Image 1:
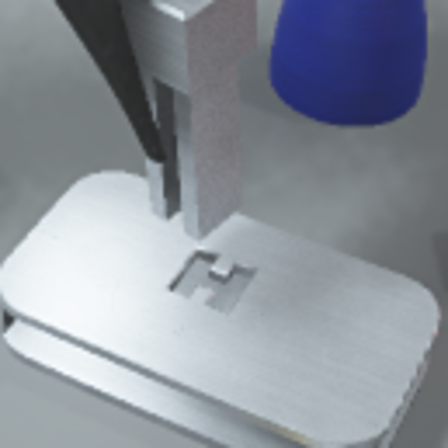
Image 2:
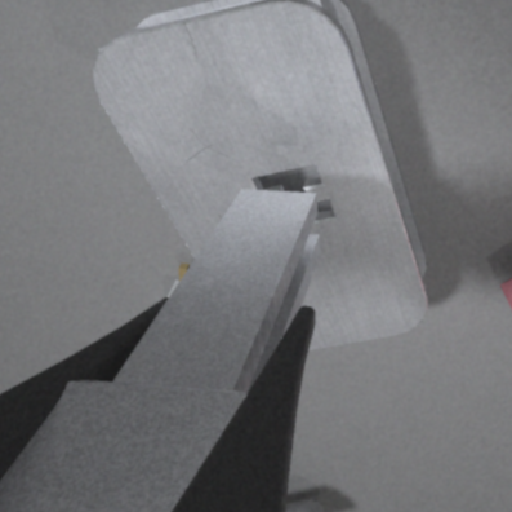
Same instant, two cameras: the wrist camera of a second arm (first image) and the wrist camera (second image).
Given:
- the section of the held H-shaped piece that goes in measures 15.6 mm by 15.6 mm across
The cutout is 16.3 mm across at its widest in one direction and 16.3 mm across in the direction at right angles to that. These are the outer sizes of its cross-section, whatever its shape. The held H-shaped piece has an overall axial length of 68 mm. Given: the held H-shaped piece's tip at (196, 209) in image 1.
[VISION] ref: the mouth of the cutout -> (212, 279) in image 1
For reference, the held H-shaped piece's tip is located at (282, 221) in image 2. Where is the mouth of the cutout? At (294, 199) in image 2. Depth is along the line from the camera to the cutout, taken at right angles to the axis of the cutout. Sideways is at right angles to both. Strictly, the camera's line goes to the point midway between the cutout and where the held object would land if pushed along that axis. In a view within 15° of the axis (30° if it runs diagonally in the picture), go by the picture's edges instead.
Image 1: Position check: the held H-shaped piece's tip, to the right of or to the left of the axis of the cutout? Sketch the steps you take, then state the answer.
Tip at (196, 209), cutout at (212, 279)
Gap along the axis ≈ 17.7 mm
Pushed straight in, it lands at (193, 260)
Its miss has a component of 19.6 px to the left
Scale that way ≈ 4.01 px/mm
Offset = 19.6 / 4.01 = 4.9 mm
So: Left
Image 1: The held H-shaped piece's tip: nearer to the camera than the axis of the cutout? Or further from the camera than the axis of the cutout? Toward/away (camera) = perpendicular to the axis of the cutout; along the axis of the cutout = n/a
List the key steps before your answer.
Image 1: tip at (196, 209), cutout at (212, 279)
Image 2: tip at (282, 221), cutout at (294, 199)
Let g be the gap along the axis, d the offset away from image 1's camera, and s the offset to the right in image 1
s ≈ -4.9 mm
In image 1 it looks 16.4 mm out along the axis: 0.69 g + 0.72 d + 0.01 s = 16.4
In image 2 it looks 5.2 mm out along the axis: 0.63 g - 0.66 d + 0.42 s = 5.2
Solving: g = 17.7 mm, d = 5.9 mm
So: Further
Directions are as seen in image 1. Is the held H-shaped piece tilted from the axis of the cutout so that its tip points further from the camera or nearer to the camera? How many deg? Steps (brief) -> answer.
If it were straight, the held H-shaped piece would be seen about 47° from end-on
It's seen about 46° from end-on
Its tail end leans 47 - 46 = 1° nearer to the camera, so its tip points further from the camera
So: Further, 1°
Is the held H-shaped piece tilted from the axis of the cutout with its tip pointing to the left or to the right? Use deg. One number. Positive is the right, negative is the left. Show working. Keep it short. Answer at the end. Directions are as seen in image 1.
Tip at (196, 209)
50 mm back along its center line: (185, 43)
If it were straight, that would be at (206, 40)
The difference has a component of 20.6 px to the left
At about 4.64 px/mm, that's 20.6 / 4.64 = 4.4 mm
Its tail end leans asin(4.4 / 50) = 5° that way, so its tip points to the right
So: 5
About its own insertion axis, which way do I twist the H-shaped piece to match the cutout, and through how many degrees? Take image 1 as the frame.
Counterclockwise, through 15 degrees.
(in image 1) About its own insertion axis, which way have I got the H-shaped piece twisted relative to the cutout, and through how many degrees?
Clockwise, through 15 degrees.
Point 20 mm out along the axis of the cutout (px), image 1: (216, 220)
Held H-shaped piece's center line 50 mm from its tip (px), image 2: (166, 459)
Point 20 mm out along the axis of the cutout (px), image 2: (276, 255)
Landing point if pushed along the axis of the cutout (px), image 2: (297, 174)
